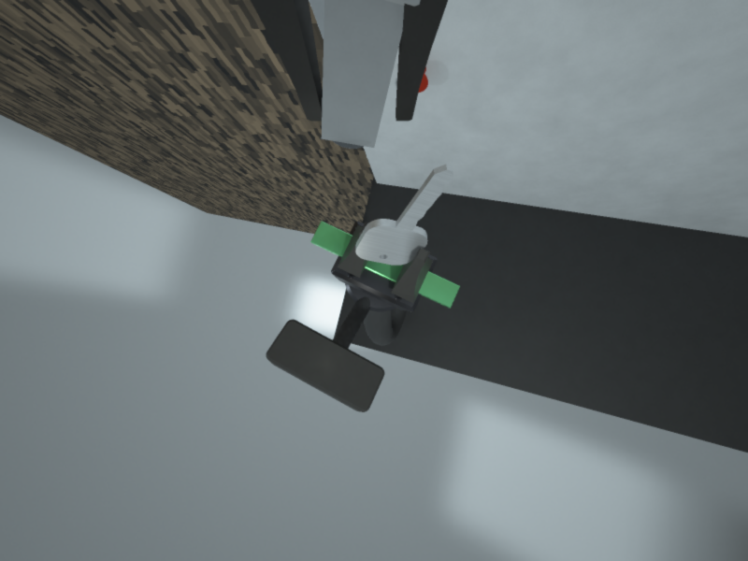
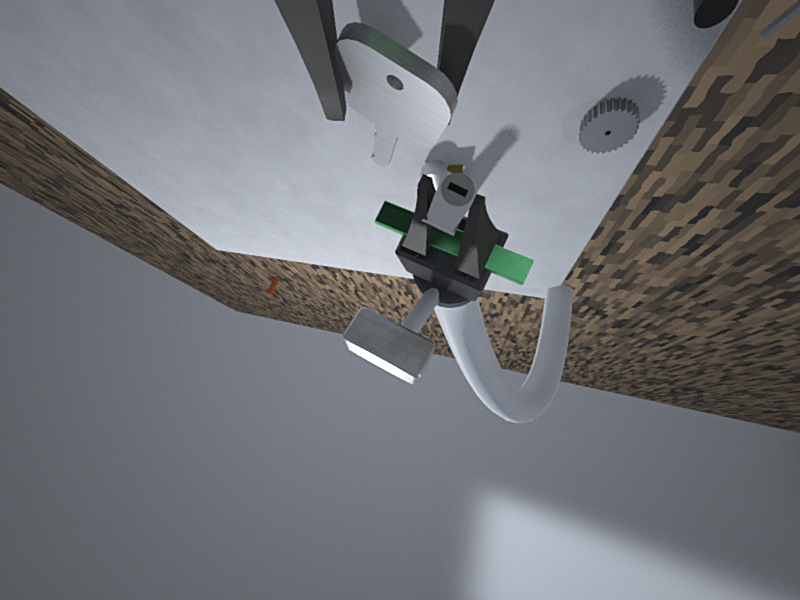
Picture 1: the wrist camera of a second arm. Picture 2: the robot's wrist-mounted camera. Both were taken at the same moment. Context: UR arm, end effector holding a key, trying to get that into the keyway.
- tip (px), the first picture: [449, 167]
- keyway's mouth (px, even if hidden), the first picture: [349, 130]
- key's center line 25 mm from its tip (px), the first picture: [411, 217]
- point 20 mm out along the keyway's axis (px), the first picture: [342, 179]
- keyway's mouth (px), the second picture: [457, 189]
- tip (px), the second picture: [379, 161]
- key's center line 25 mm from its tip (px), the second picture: [385, 133]
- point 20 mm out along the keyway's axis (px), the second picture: [471, 164]
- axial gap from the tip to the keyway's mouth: 2.7 mm
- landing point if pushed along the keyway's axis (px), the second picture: [380, 165]
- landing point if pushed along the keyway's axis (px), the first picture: [453, 161]
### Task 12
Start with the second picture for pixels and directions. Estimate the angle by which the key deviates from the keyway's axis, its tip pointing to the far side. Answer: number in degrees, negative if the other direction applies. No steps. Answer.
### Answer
7.3
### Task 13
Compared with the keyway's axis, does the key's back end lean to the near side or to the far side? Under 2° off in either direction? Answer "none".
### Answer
near side
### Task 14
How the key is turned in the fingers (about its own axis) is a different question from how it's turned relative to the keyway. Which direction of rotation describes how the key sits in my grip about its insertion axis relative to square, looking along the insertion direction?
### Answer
Clockwise
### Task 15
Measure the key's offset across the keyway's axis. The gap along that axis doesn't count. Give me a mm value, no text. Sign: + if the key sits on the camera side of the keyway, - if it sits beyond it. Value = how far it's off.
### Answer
-3.2
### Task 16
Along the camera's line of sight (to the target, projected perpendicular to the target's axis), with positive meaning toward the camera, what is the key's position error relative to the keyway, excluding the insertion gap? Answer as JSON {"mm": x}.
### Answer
{"mm": -3.2}
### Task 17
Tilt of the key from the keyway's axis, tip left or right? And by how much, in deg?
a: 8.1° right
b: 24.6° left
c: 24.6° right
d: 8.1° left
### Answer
d
